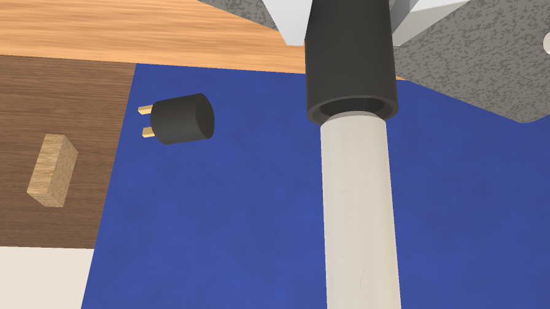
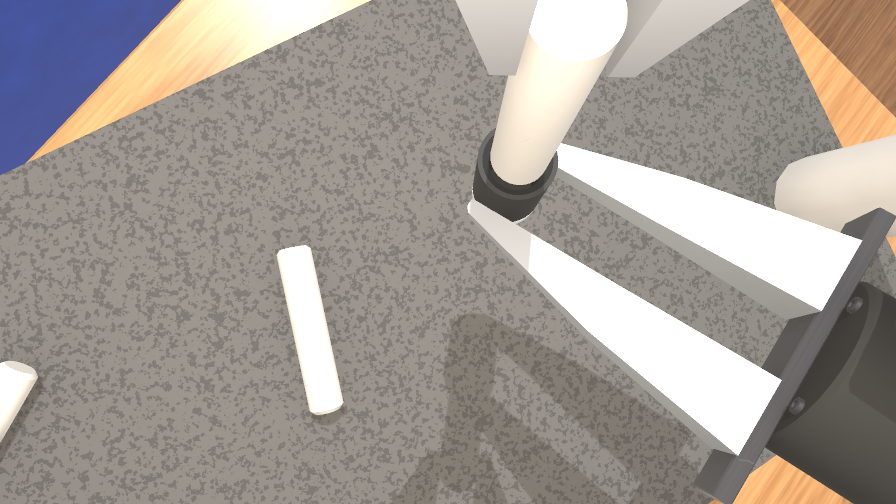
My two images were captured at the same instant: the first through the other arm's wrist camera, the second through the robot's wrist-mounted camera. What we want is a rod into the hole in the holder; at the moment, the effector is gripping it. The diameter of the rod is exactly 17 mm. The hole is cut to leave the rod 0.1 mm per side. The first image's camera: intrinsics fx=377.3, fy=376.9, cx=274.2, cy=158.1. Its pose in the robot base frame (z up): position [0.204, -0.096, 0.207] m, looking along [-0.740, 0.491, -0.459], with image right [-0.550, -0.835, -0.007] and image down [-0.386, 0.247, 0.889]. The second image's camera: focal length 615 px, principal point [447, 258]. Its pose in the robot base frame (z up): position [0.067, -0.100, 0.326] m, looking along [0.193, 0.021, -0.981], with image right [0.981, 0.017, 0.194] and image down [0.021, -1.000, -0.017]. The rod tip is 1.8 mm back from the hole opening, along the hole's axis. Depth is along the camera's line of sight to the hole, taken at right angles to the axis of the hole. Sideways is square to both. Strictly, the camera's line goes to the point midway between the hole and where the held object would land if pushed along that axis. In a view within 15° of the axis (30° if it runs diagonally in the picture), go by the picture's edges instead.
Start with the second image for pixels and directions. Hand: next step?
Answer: It's lined up and straight, so guide it straight in.
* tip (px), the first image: [352, 119]
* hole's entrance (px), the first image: [351, 113]
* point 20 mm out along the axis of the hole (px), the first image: [356, 187]
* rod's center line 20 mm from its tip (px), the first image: [356, 194]
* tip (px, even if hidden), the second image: [518, 158]
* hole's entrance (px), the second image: [517, 160]
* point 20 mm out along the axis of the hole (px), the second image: [526, 138]
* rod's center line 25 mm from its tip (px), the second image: [529, 129]
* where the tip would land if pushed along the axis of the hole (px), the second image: [517, 160]
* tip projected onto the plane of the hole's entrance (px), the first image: [351, 113]
